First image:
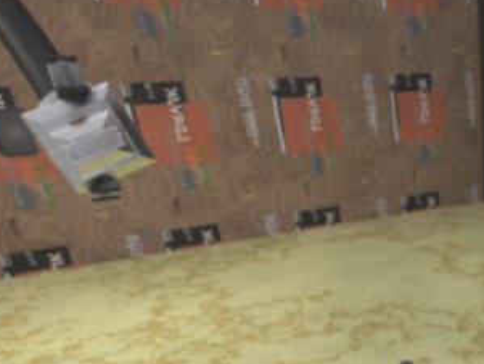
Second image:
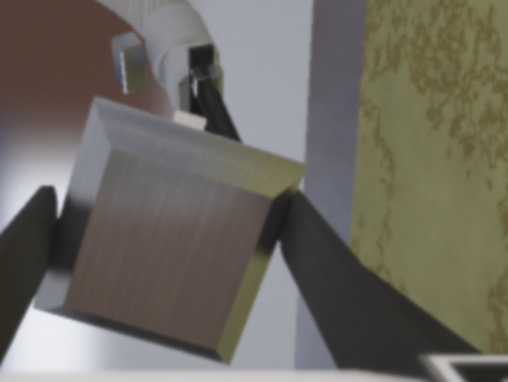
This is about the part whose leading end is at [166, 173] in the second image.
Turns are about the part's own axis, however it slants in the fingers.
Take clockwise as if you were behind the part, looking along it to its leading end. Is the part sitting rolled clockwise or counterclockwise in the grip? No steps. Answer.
Clockwise
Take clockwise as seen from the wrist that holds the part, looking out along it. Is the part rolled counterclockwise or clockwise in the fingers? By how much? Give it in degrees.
Clockwise, 18 degrees
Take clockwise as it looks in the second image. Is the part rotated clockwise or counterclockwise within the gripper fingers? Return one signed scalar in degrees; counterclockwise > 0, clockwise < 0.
-18
